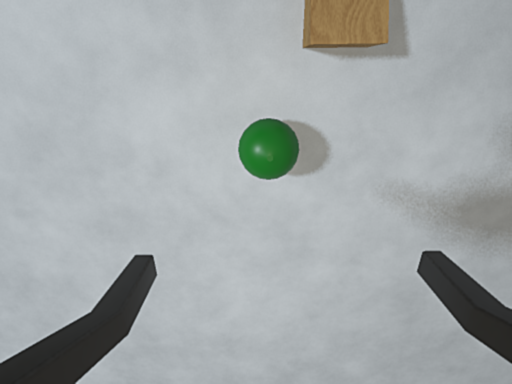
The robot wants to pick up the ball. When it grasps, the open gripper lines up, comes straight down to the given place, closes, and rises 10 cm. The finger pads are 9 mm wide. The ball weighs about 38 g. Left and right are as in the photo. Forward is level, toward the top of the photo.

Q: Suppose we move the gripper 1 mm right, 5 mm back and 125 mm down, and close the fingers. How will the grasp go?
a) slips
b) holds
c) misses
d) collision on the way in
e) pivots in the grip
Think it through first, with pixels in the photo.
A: Open fingertips: [212, 164] and [328, 162]
Their height above the table: 43 mm
Way in: clear.
The fingers overlap it by 6 mm from their tips.
They meet a corner or a slope.
That's too steep for friction to hold.
Answer: a
